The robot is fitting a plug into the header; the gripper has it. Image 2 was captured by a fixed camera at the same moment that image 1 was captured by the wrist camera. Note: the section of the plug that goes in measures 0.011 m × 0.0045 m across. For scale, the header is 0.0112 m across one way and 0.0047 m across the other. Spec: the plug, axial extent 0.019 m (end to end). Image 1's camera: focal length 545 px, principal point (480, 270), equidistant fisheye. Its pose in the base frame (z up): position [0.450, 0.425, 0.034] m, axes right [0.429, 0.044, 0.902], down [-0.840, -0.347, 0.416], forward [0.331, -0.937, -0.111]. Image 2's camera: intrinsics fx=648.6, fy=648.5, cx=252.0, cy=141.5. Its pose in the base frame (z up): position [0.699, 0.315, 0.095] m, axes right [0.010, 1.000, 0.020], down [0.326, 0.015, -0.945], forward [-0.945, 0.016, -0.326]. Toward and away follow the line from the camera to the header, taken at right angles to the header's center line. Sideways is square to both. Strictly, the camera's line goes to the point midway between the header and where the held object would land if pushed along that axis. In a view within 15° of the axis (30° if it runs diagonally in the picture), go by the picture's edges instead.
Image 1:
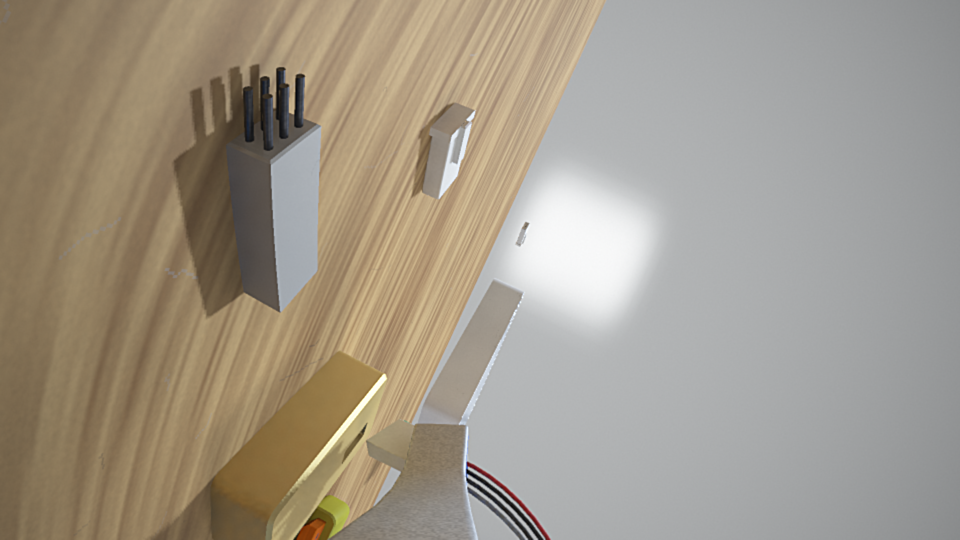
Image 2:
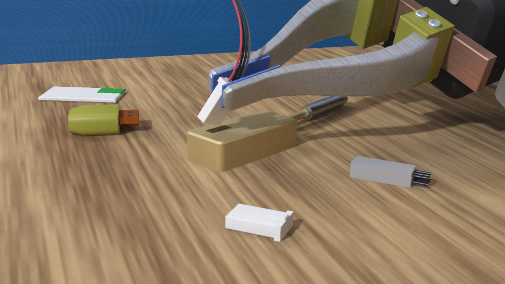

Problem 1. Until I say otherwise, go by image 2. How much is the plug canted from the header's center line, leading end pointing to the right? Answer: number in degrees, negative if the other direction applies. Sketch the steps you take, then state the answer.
Leading end at (208, 121)
10 mm back along its center line: (221, 101)
If it were straight, that would be at (208, 97)
The difference has a component of 12.9 px to the right
At about 2.5 px/mm, that's 12.9 / 2.5 = 5.2 mm
Its tail end leans asin(5.2 / 10) = 31° that way, so its leading end points to the left
Answer: -31
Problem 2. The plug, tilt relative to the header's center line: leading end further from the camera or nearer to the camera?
Further
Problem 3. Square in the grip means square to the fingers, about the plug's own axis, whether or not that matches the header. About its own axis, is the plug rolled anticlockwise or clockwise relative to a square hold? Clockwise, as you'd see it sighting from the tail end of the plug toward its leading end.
Anticlockwise
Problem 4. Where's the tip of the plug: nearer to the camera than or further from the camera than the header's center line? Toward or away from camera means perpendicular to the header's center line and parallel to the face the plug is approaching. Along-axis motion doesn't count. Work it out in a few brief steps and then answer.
Image 2: leading end at (208, 121), header at (218, 129)
Image 1: leading end at (383, 436), header at (354, 442)
Let g be the gap along the axis, d the offset away from image 2's camera, and s the offset to the right in image 2
s ≈ -4.1 mm
In image 2 it looks 3.1 mm out along the axis: 0.95 g + 0.31 d = 3.1
In image 1 it looks -4.3 mm across the axis (down is positive): 1.0 d + 0.1 s = -4.3
Solving: g = 4.5 mm, d = -3.9 mm
Answer: Nearer
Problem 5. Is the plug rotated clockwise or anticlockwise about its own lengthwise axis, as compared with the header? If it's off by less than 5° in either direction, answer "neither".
neither
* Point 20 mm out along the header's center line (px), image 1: (436, 484)
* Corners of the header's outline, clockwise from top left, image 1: (368, 421), (363, 434), (341, 465), (345, 451)
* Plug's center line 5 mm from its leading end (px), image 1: (399, 444)
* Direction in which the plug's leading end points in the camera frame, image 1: [-0.81, -0.15, 0.57]
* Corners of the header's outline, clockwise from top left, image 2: (204, 130), (224, 125), (232, 127), (212, 133)
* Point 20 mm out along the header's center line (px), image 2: (218, 81)
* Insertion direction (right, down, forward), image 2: [-0.02, 0.95, 0.33]
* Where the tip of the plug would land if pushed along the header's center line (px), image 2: (208, 132)
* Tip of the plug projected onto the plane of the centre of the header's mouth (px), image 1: (366, 427)
